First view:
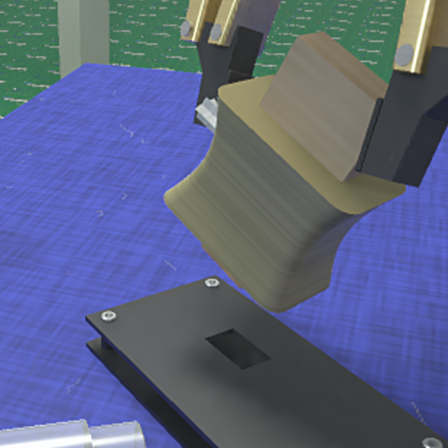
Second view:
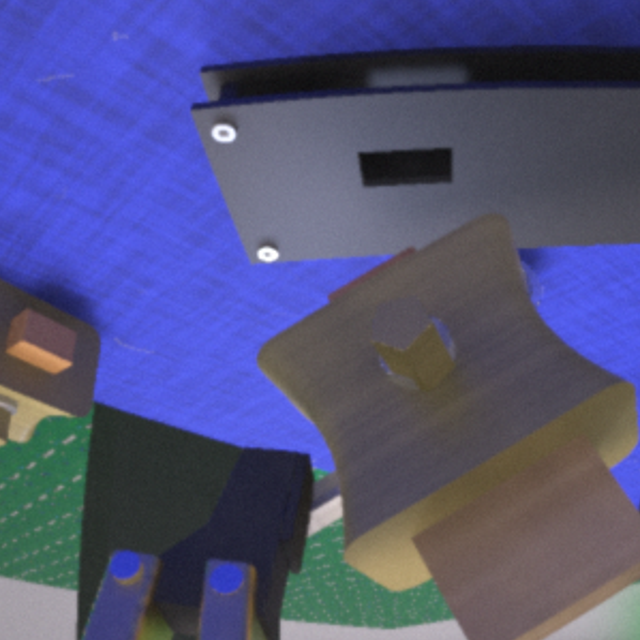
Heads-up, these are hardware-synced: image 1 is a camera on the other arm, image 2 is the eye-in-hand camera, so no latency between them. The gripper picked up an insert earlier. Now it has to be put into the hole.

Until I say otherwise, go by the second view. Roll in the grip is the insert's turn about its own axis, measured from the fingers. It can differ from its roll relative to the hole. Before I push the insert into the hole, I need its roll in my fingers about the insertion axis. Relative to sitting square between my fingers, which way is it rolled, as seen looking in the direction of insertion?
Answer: Counterclockwise
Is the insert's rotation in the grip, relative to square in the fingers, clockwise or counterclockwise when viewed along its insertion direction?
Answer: Counterclockwise
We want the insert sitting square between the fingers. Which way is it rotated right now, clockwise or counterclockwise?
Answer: Right now it's rotated counterclockwise, by 16°.
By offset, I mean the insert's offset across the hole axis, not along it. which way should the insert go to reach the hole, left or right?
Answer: right
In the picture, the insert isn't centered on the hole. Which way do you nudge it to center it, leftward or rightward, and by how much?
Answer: Rightward, 5.4 mm
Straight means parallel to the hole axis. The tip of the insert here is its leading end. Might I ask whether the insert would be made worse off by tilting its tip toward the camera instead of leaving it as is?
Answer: No
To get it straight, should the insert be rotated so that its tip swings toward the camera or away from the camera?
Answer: Toward the camera
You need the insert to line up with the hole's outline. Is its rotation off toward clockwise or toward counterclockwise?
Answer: It's off toward counterclockwise.
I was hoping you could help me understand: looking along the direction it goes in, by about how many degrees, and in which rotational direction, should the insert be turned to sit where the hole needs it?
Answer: 12° clockwise
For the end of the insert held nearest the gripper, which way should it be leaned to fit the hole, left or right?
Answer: left
